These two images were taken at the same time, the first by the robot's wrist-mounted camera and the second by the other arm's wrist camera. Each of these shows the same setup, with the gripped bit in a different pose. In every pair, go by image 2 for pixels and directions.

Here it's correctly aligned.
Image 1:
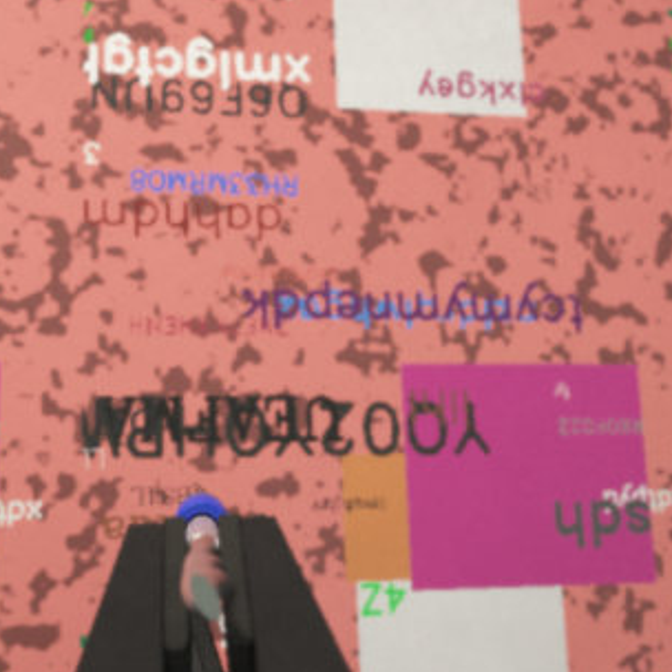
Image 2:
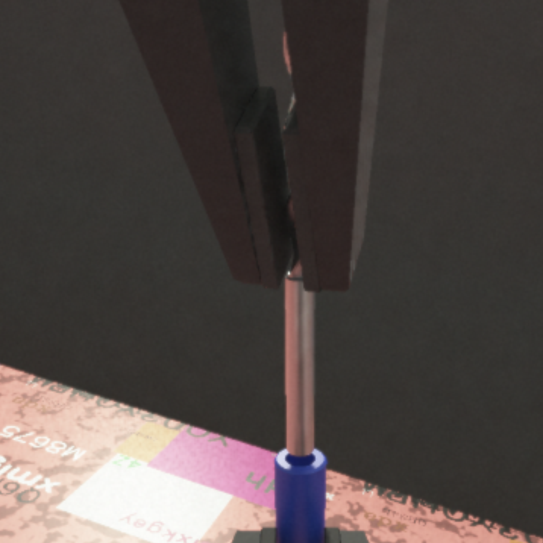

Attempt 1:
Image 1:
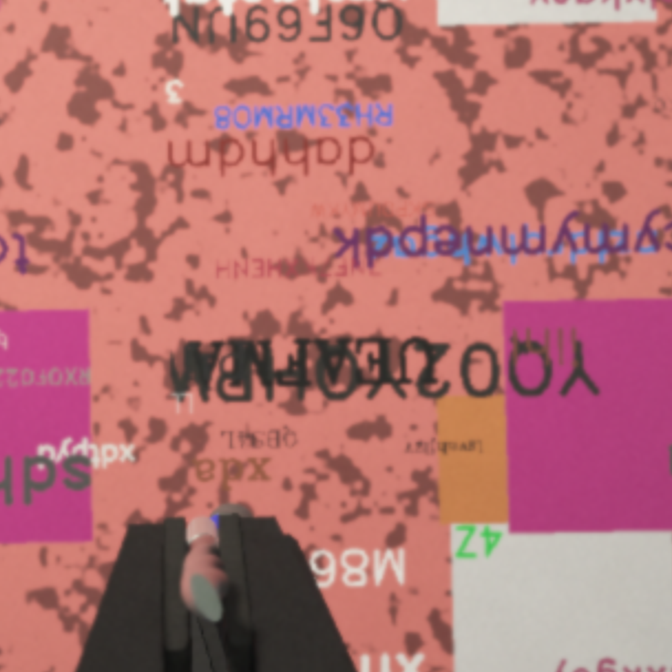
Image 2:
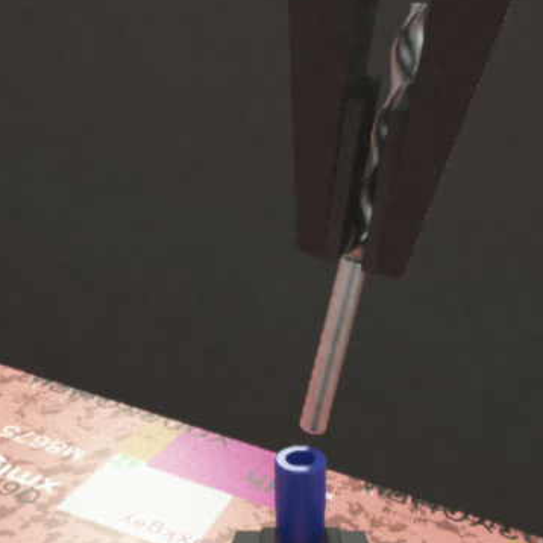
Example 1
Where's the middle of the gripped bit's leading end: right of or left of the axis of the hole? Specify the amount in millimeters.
Right, 1.7 mm
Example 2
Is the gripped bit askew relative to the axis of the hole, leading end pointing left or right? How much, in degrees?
Left, 13°
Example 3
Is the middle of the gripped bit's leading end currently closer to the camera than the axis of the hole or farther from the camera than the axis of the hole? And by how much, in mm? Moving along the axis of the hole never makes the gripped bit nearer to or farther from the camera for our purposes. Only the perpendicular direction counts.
Farther, 5.4 mm
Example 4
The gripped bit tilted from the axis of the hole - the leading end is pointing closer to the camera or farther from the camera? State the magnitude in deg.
Closer, 6°
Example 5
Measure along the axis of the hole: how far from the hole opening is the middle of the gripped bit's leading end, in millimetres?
1.9 mm

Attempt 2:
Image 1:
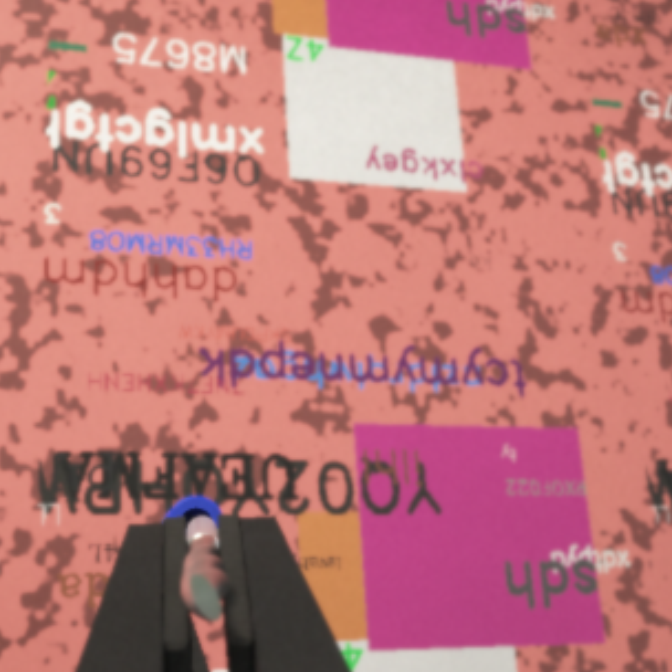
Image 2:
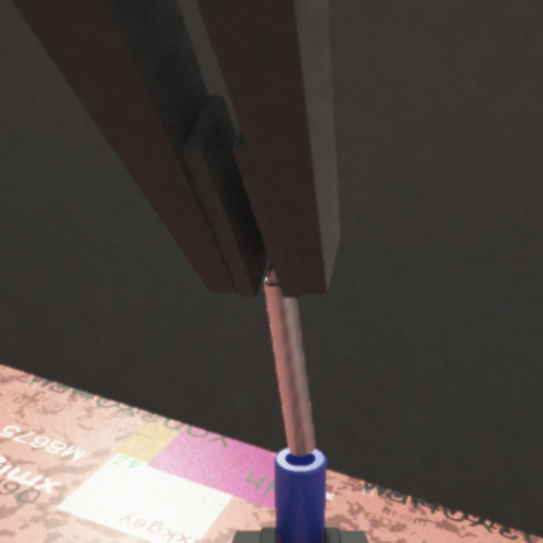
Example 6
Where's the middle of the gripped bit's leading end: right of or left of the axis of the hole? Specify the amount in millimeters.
Right, 0.3 mm
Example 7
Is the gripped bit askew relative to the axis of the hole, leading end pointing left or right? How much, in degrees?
Right, 6°
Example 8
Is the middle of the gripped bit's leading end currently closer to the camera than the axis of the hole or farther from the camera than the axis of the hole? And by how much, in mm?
Closer, 1.0 mm
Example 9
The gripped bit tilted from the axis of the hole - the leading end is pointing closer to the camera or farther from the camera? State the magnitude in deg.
Farther, 5°
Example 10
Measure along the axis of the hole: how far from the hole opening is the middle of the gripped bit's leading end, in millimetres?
2.1 mm

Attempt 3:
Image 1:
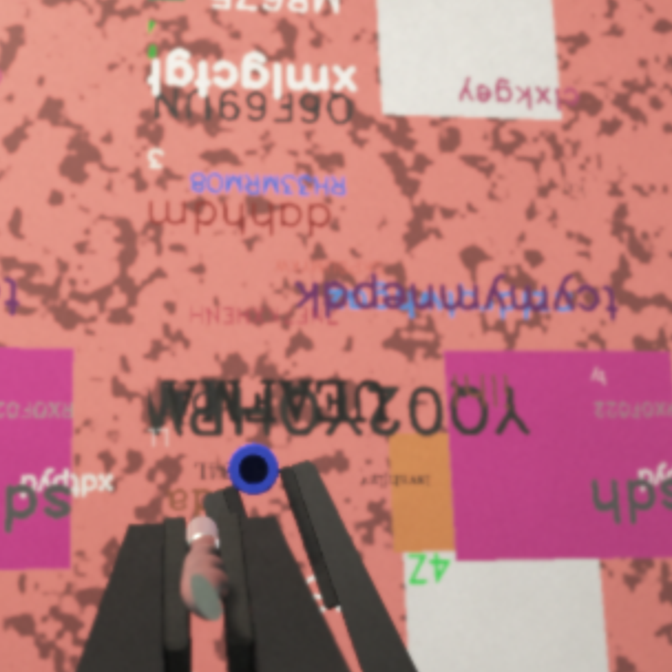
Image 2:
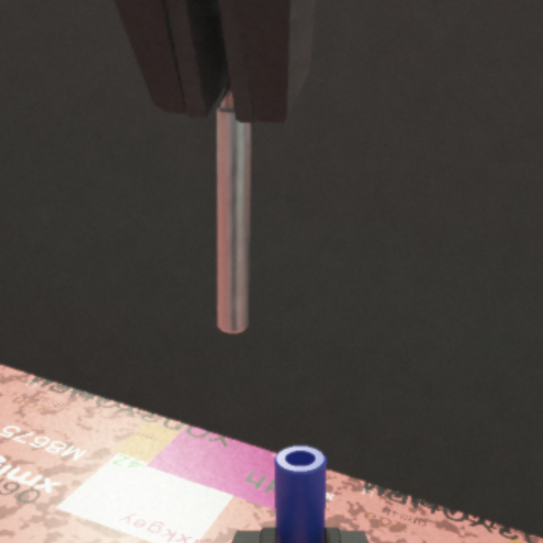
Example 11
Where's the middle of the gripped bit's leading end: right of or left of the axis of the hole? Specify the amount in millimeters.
Left, 8.9 mm
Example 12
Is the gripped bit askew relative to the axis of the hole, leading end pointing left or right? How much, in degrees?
Left, 3°
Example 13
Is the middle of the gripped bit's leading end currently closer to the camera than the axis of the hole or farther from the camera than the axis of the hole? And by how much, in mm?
Closer, 4.9 mm
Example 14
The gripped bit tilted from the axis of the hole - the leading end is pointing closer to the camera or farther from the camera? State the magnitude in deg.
Farther, 2°
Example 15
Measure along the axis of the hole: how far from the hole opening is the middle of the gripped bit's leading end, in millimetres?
22.7 mm

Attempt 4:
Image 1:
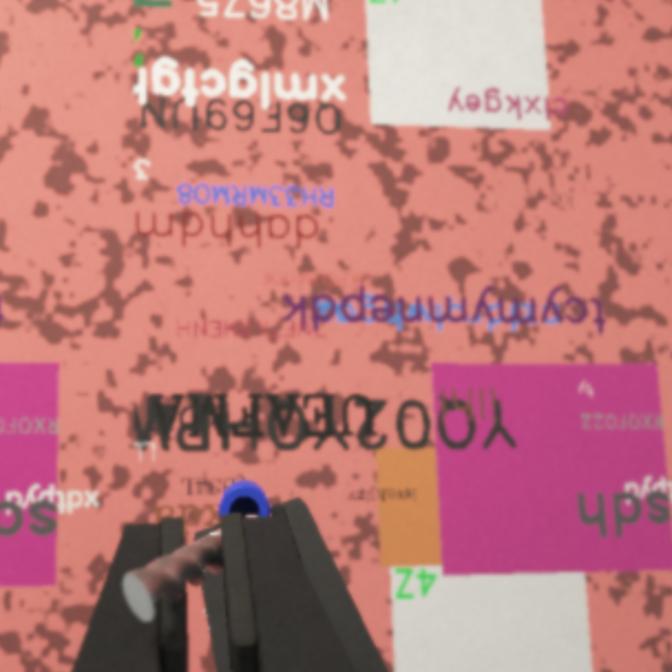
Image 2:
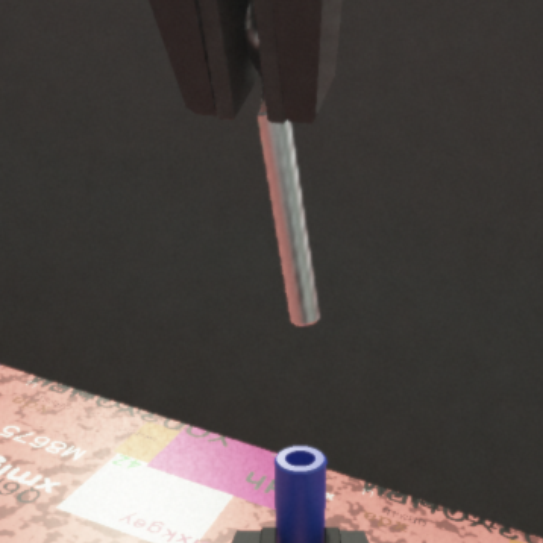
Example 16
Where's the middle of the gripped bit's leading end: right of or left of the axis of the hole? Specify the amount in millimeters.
Right, 0.8 mm
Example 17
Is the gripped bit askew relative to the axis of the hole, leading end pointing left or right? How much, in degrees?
Right, 9°
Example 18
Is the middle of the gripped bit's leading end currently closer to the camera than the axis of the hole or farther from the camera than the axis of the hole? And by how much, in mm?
Closer, 1.2 mm
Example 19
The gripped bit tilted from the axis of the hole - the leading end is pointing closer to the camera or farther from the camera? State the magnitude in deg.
Closer, 3°
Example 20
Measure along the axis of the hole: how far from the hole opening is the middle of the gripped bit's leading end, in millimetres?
22.0 mm

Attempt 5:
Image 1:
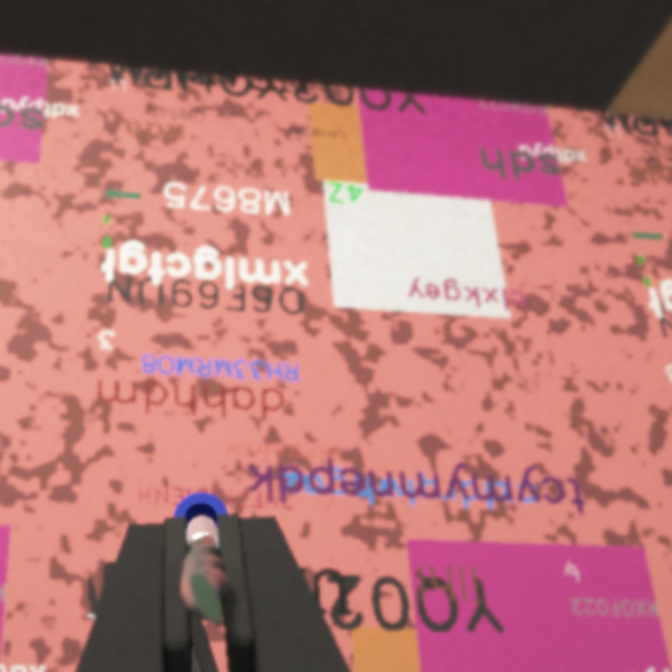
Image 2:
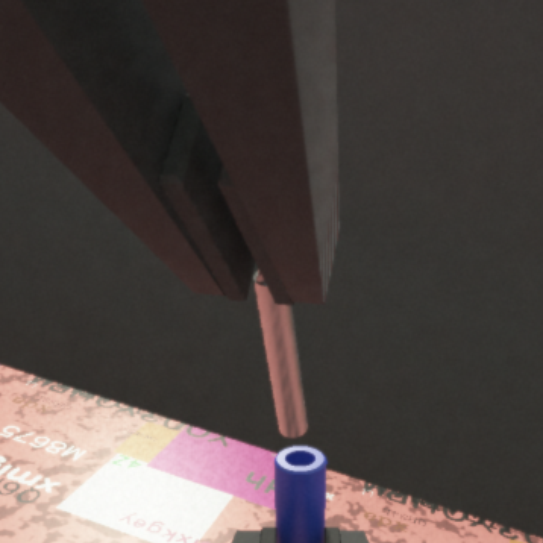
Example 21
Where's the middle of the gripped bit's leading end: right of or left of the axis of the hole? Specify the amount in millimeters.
Left, 0.9 mm
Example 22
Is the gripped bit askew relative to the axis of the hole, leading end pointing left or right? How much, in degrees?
Right, 5°
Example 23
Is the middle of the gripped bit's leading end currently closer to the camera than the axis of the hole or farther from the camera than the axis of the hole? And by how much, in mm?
Closer, 3.5 mm
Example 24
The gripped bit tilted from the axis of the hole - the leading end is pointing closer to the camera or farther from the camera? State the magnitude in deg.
Farther, 19°
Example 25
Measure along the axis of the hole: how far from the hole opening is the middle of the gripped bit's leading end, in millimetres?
6.9 mm
